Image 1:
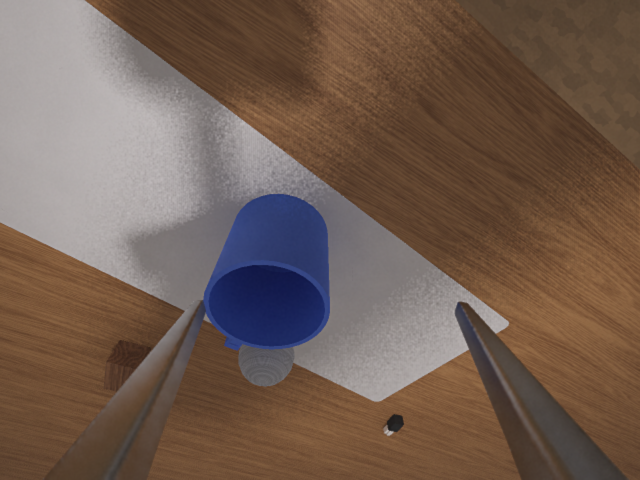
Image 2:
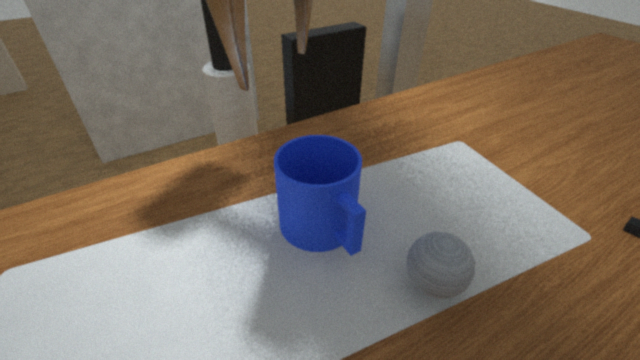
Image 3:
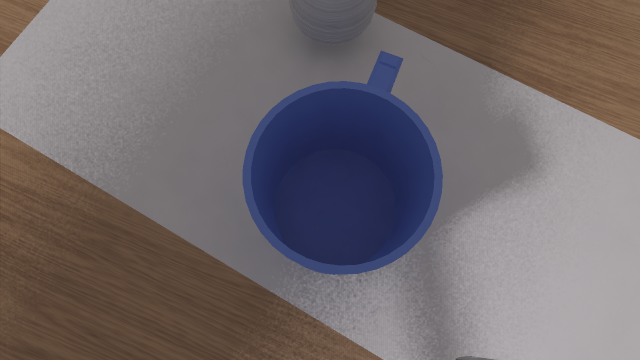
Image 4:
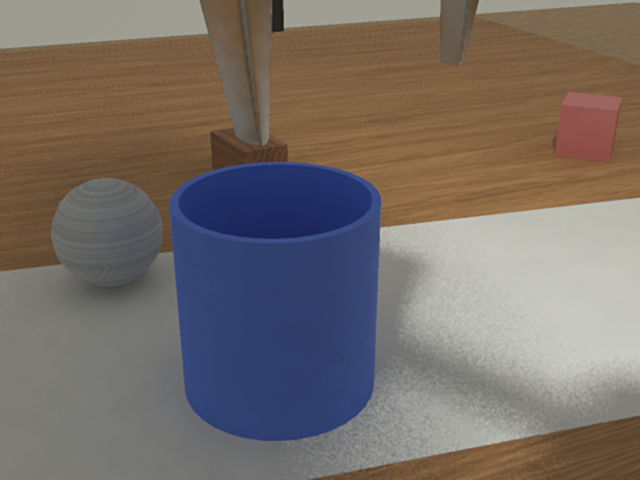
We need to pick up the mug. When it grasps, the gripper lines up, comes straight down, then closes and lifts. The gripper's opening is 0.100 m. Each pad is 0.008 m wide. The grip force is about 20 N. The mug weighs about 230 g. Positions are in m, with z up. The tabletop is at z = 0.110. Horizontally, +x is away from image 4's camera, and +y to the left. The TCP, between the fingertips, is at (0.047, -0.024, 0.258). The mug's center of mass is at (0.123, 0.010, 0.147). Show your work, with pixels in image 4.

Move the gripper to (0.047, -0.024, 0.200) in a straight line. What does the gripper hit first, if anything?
Path of the gripper's tip: (368, 96) to (363, 274)
Height above the table: 0.148 m to 0.090 m
Nothing is in the way.
Answer: Nothing
